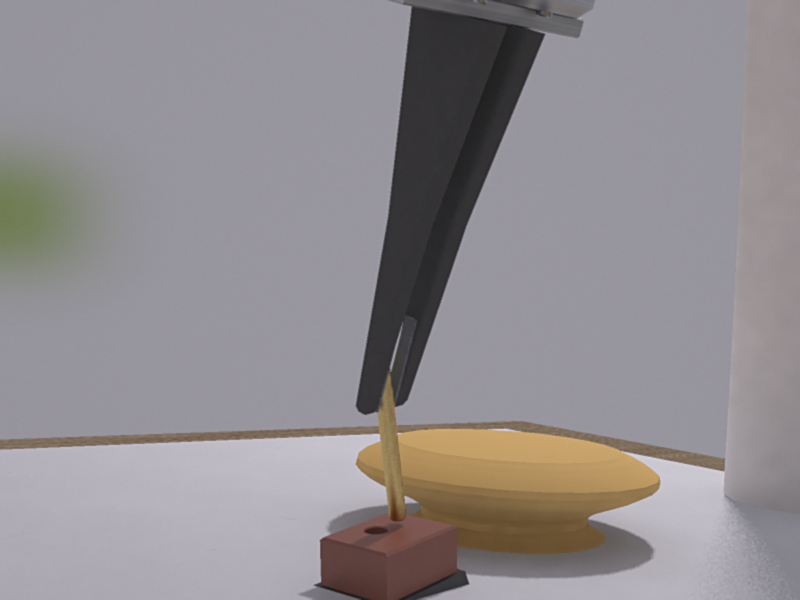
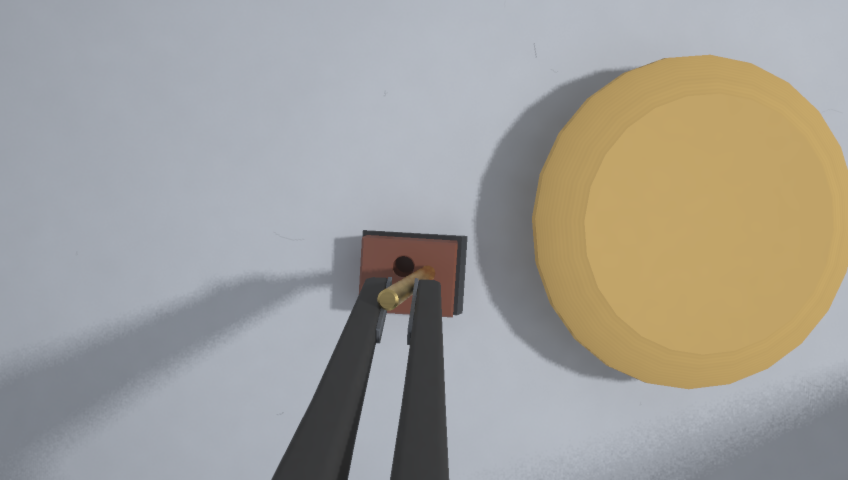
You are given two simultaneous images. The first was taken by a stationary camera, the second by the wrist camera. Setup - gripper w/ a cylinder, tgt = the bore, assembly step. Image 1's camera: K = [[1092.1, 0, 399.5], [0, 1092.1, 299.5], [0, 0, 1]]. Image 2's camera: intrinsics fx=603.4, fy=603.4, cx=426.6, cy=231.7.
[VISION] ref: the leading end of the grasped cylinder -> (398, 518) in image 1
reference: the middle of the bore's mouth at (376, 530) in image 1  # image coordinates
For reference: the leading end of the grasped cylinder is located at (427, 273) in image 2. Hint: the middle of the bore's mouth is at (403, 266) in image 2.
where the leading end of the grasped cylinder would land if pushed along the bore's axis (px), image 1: (398, 523)
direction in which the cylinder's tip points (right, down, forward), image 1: [0.10, 0.97, 0.21]
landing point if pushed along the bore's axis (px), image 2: (428, 272)
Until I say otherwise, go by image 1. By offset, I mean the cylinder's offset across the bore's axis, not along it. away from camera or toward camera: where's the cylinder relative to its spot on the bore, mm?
away from camera, 6.0 mm
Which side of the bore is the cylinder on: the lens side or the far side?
the far side
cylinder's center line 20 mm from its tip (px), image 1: (391, 461)
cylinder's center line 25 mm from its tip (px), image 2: (414, 282)
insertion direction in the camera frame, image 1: [0.02, 0.99, 0.10]
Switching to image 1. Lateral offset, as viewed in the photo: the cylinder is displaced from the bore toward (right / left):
Right
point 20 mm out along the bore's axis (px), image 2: (398, 273)
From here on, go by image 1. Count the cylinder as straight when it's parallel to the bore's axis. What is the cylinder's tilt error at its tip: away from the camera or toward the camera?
The tip is off by 6° away from the camera.
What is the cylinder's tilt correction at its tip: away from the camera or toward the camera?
The tip needs 6° toward the camera.
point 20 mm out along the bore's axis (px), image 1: (374, 469)
